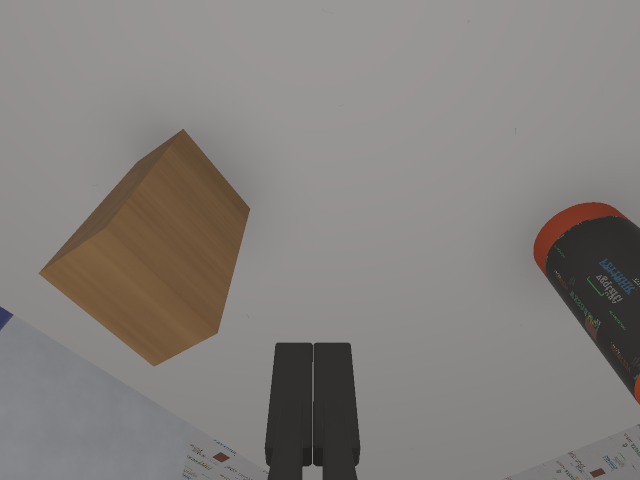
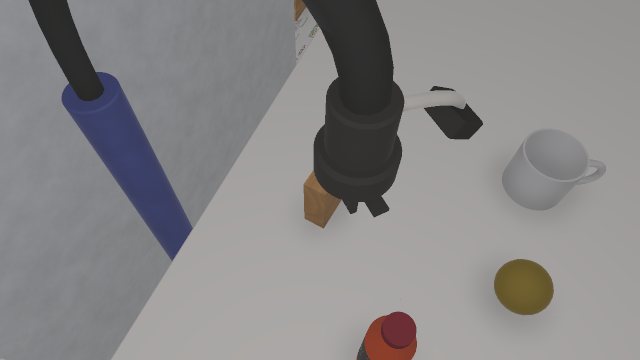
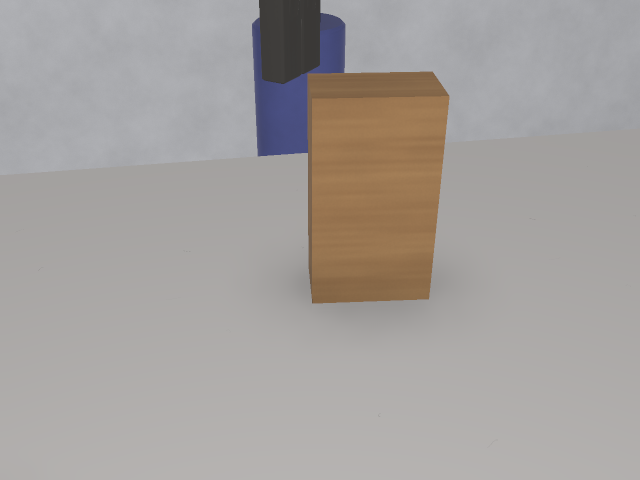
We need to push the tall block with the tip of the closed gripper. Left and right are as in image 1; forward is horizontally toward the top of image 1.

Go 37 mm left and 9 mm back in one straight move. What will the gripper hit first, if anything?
Nothing
